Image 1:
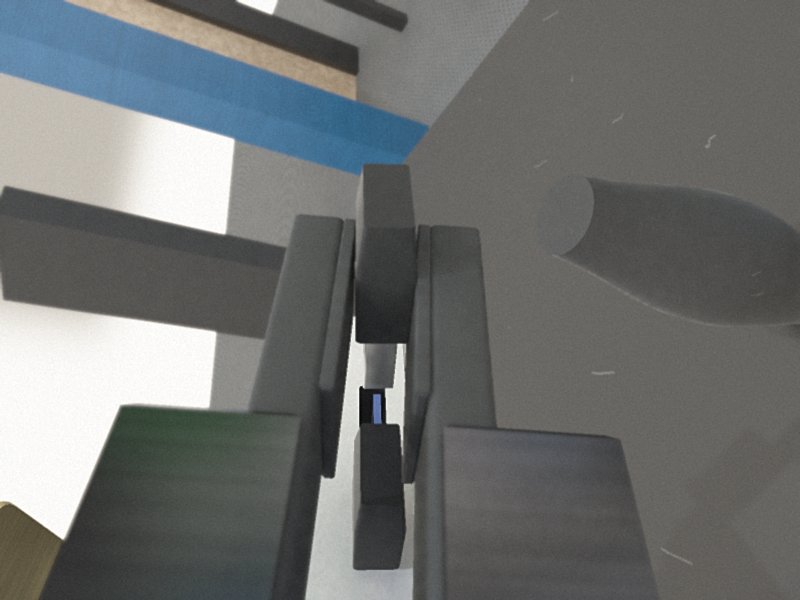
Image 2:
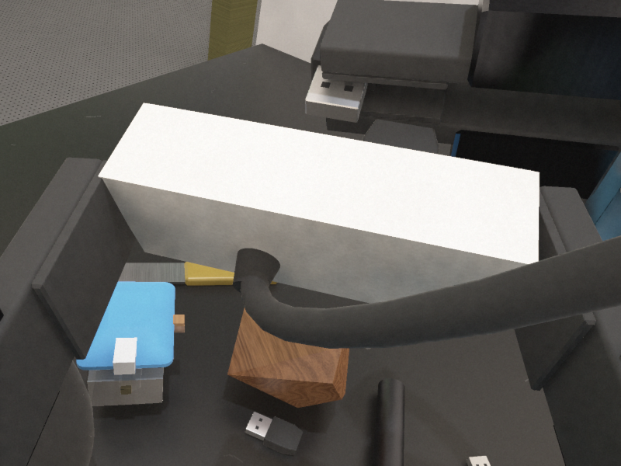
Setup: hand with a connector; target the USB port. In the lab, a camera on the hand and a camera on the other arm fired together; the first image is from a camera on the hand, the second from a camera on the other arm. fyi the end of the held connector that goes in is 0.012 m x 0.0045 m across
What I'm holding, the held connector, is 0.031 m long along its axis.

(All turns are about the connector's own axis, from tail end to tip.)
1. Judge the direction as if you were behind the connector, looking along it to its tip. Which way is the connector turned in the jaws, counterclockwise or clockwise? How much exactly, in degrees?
4.7° counterclockwise
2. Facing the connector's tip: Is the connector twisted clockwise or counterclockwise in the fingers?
Clockwise
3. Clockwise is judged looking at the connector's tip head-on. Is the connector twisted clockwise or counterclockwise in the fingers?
Clockwise
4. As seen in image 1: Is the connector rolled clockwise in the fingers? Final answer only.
No
